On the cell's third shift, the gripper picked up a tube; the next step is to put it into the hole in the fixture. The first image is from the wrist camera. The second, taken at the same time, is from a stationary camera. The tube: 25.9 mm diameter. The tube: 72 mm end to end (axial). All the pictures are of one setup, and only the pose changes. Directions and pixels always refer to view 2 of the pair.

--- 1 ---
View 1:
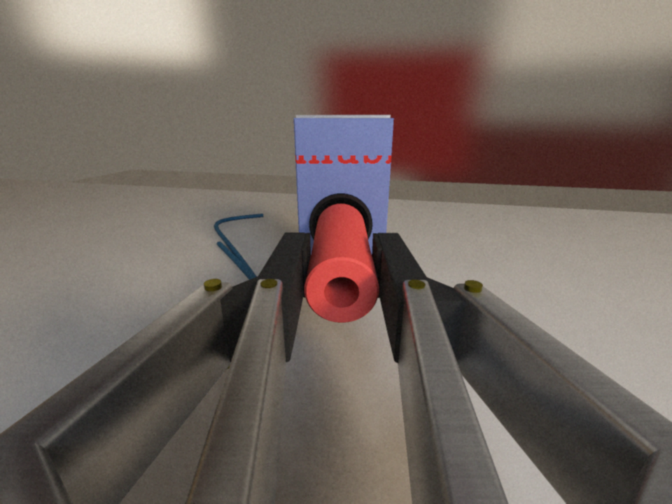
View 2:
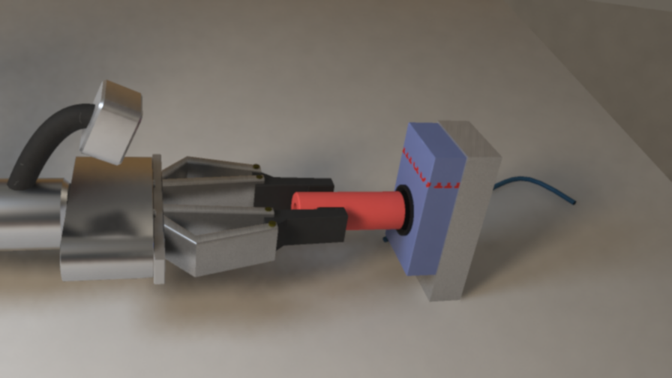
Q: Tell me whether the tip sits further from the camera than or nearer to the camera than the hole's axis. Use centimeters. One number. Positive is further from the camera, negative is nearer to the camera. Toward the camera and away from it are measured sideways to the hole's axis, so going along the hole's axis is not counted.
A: 0.00
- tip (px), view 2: (397, 210)
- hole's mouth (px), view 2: (401, 210)
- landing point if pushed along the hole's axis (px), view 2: (401, 210)
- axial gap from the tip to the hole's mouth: 0.25 cm

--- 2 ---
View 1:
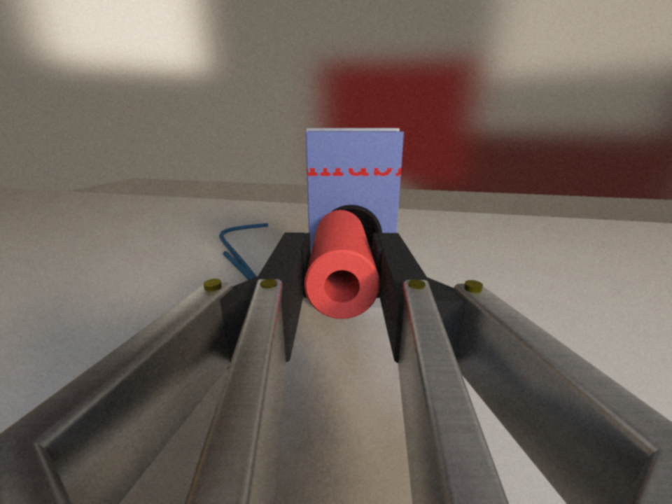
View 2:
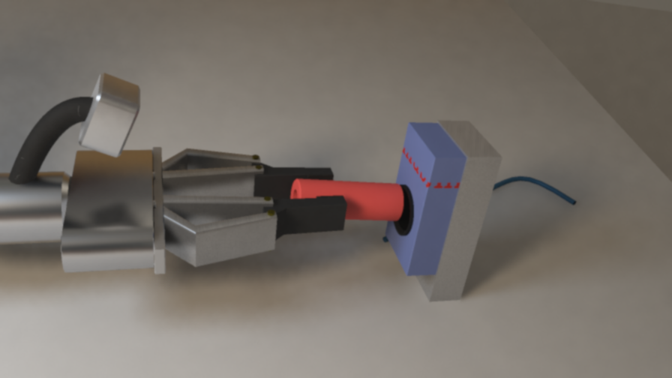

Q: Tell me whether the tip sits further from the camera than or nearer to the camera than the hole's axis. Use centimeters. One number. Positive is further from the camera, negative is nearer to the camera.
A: +0.36
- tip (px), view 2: (396, 202)
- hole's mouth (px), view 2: (401, 210)
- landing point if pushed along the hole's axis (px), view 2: (399, 202)
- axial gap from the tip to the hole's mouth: 0.24 cm
